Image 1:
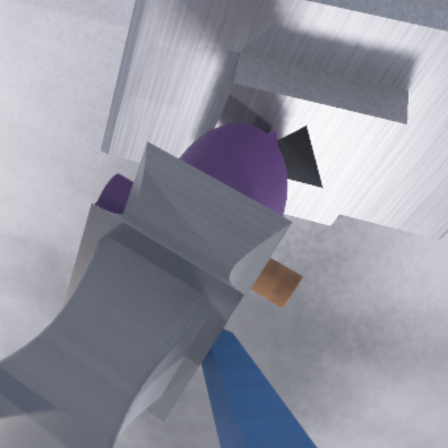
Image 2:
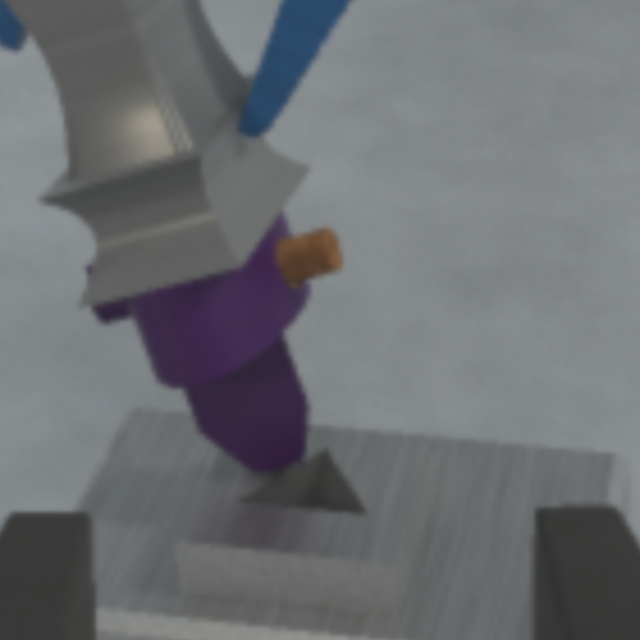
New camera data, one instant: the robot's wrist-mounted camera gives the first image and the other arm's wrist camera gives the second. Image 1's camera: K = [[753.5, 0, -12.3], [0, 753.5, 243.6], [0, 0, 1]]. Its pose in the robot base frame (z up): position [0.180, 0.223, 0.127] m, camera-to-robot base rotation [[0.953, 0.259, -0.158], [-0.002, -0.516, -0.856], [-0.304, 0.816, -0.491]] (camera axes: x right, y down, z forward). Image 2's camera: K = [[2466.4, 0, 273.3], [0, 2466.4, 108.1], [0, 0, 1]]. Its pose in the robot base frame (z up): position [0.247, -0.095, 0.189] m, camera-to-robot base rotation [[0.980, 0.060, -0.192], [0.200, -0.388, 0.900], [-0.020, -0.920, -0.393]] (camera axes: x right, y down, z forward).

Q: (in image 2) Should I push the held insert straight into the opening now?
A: No. Tilt the held insert's tail end 17.9° right and 10.6° to the near side, pivoting on its tip. Move the held insert 3 mm right and 4 mm to the near side. Then push it straight in.
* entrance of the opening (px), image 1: (286, 160)
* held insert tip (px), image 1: (267, 146)
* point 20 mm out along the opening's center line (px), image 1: (270, 269)
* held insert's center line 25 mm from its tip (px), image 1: (188, 250)
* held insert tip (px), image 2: (282, 461)
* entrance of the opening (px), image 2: (311, 487)
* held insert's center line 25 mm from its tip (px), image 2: (207, 255)
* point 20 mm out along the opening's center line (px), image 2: (308, 325)
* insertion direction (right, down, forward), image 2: [0.02, 0.92, 0.39]
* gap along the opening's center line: 1 mm
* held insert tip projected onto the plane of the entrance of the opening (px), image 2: (283, 469)
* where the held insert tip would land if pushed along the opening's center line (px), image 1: (267, 141)

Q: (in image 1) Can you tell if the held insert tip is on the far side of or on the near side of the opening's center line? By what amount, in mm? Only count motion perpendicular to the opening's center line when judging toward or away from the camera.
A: near side, 4 mm

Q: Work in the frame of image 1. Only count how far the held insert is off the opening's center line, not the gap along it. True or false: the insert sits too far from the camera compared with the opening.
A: False
